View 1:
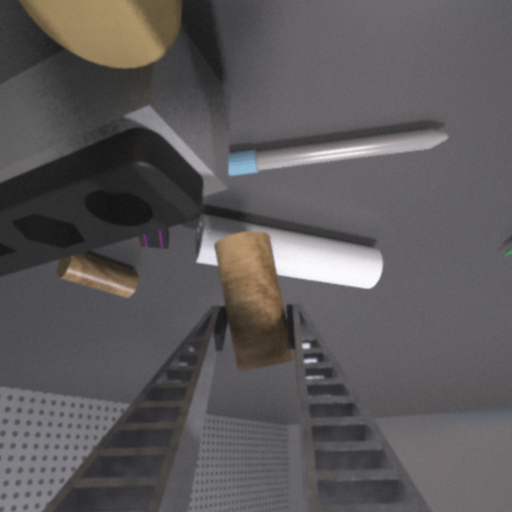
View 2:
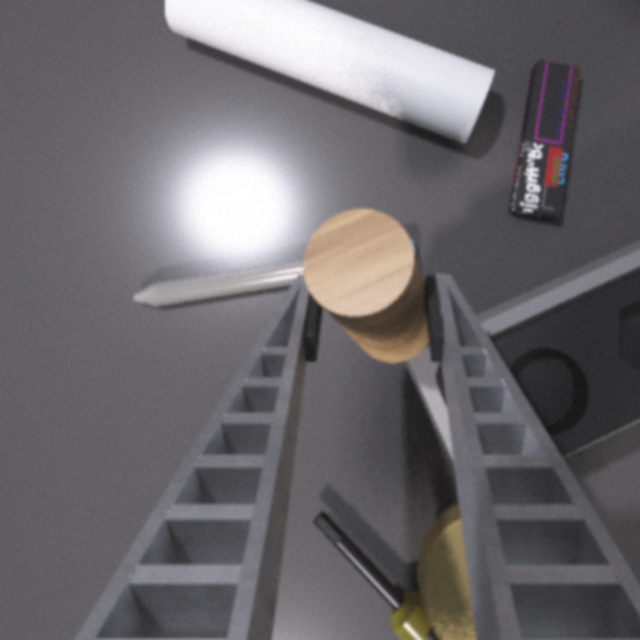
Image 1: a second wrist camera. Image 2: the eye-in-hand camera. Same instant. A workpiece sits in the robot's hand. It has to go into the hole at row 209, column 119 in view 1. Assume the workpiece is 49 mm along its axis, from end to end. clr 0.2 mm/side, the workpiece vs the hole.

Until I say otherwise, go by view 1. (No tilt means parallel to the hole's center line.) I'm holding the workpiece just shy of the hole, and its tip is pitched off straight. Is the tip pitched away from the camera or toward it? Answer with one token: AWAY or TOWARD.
TOWARD
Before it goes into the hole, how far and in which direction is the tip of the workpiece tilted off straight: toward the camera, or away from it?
10° toward the camera
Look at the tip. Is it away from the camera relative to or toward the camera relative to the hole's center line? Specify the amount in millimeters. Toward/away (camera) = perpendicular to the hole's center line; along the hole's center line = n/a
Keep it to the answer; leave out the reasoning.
Away, 7 mm
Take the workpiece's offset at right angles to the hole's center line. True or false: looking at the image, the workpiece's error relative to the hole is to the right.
True
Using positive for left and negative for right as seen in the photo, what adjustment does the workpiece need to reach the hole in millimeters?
+44 mm
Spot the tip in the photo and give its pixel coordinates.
(242, 241)
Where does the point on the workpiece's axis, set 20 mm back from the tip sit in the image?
(251, 291)
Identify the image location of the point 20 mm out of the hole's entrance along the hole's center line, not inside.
(113, 261)
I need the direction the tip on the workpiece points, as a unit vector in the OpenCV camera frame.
[-0.20, -0.98, 0.10]
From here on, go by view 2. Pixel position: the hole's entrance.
(546, 390)
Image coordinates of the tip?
(393, 321)
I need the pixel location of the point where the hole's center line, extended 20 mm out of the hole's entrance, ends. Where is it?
(571, 400)
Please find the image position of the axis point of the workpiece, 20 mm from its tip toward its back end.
(381, 300)
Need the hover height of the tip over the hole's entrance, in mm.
3 mm
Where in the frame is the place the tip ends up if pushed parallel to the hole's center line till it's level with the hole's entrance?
(392, 321)
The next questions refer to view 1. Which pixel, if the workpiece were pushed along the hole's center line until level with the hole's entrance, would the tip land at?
(242, 234)
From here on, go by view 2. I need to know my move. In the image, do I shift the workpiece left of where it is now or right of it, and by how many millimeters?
Right of it, 41 mm
